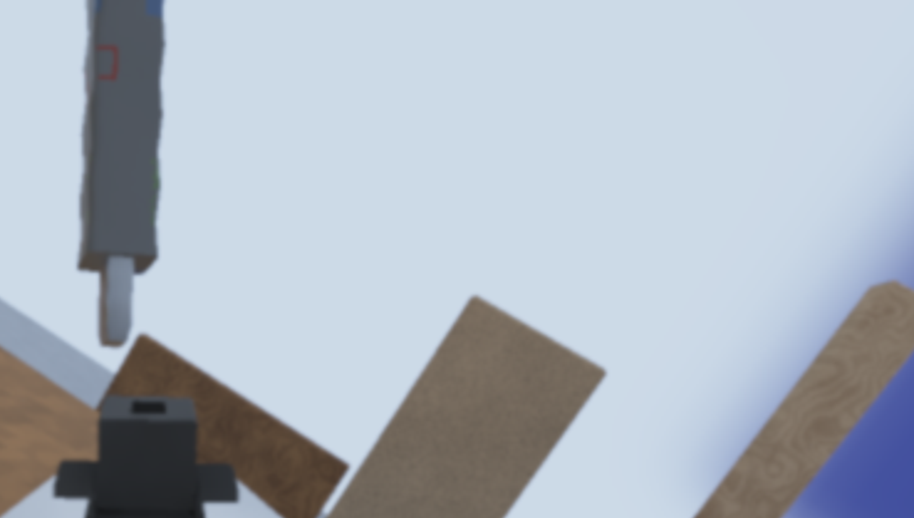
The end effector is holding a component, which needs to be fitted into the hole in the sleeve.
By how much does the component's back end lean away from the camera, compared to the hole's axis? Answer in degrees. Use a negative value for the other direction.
15
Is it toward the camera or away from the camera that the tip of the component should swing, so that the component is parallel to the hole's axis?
away
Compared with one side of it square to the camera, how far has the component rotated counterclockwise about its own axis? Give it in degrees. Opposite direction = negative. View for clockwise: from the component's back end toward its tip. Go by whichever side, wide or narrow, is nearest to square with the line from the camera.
8
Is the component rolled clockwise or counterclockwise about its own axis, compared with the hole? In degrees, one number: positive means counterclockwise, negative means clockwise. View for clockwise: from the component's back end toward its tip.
10
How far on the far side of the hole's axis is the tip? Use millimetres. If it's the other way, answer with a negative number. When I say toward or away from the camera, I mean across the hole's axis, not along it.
-0.3
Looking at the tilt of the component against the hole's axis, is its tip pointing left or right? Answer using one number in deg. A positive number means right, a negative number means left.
-1
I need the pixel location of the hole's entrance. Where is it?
[148, 407]
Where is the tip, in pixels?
[113, 344]
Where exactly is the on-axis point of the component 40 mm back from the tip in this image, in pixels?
[123, 37]
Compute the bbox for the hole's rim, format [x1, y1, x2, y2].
[130, 400, 165, 414]
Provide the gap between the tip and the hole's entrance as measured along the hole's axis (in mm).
8.2 mm
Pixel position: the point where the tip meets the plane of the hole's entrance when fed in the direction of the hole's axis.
[112, 407]
